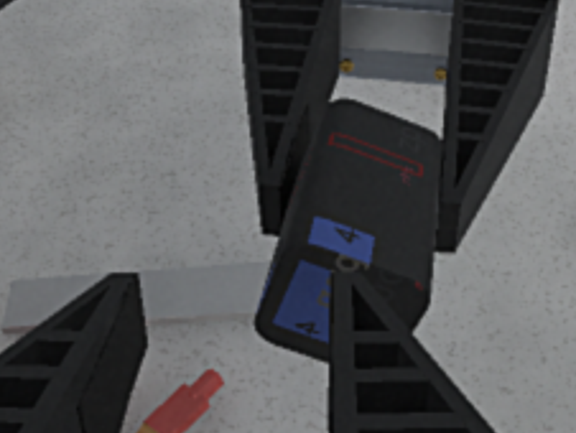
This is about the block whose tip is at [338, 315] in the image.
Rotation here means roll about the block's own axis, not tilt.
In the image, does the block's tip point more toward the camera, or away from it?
toward
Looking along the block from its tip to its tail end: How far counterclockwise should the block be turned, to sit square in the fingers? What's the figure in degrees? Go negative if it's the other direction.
19
